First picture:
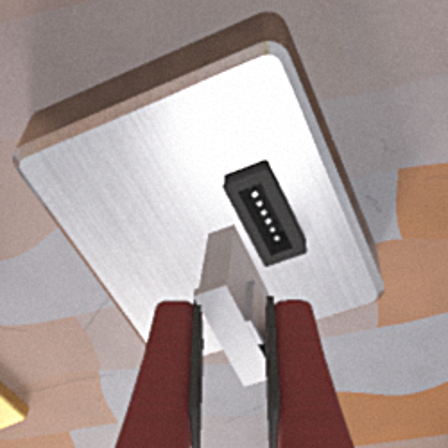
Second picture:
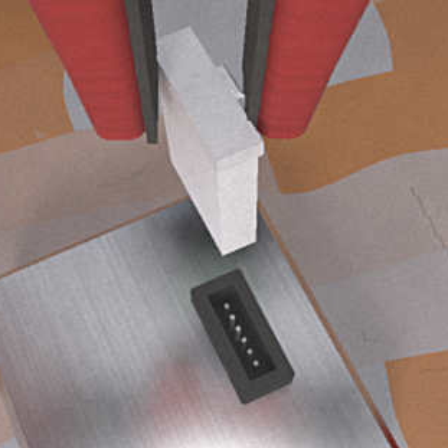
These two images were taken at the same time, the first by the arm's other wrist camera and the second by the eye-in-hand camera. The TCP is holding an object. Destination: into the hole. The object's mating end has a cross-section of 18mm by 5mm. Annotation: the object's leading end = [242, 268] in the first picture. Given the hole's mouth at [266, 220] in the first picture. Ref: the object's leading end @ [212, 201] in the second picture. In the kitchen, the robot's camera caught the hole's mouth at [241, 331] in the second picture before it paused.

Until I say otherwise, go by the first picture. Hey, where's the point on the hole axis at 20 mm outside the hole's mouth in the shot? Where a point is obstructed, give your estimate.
[267, 278]

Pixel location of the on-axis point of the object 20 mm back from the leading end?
[235, 336]

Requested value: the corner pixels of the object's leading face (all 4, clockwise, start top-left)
[208, 232], [234, 223], [273, 302], [249, 310]

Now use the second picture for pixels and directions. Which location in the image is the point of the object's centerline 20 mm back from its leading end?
[202, 93]

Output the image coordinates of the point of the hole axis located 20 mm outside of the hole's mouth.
[245, 289]

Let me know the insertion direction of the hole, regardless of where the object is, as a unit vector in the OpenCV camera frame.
[0.03, 0.30, 0.95]

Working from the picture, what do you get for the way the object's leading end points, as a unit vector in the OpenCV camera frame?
[0.07, 0.39, 0.92]

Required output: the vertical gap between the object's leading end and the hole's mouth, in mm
29.6 mm

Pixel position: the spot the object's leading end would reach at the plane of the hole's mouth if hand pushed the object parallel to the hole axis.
[214, 283]

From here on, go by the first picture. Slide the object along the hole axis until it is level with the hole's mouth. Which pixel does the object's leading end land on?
[244, 181]

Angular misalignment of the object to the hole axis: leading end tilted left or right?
right

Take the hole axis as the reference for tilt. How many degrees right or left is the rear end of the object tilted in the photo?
2° left.

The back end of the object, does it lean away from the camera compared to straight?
No

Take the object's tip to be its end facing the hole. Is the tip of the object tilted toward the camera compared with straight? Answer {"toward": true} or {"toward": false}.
{"toward": false}

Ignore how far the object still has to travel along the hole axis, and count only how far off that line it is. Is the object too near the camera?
Yes

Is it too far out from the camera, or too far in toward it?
Too far in toward the camera, 9.9 mm.

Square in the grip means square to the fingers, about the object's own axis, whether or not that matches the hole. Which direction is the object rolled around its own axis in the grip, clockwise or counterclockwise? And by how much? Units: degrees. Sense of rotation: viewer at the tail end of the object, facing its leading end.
counterclockwise, 24°

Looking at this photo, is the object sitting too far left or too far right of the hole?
It's sitting too far left.

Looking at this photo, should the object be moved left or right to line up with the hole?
It should be moved right.

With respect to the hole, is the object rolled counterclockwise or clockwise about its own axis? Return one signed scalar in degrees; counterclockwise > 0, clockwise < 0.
0

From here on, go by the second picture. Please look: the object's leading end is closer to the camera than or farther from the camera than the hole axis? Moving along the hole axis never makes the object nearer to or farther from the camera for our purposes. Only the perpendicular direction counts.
farther
